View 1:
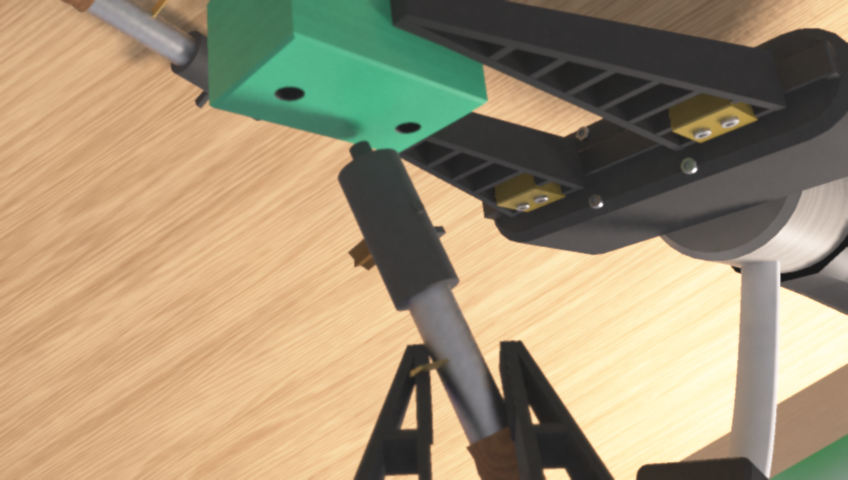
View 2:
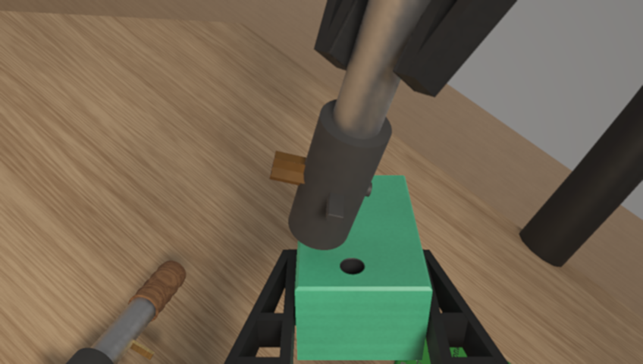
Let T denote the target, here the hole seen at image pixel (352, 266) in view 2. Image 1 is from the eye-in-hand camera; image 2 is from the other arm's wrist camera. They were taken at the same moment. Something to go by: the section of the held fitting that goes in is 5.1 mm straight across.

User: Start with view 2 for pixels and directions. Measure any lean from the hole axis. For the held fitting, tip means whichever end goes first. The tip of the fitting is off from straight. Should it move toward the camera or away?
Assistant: toward
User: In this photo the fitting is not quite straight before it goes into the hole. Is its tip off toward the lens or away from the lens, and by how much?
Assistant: Away from the lens, 12°
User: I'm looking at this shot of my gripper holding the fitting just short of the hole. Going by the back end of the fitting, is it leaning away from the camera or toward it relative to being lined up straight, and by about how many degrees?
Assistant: Toward the camera, 12°
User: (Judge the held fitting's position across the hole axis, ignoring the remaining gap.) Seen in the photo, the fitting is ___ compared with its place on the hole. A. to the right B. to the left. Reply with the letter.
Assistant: B
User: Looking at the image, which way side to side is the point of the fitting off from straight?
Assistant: Left
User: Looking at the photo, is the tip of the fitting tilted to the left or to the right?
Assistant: To the left.
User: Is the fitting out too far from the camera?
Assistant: Yes
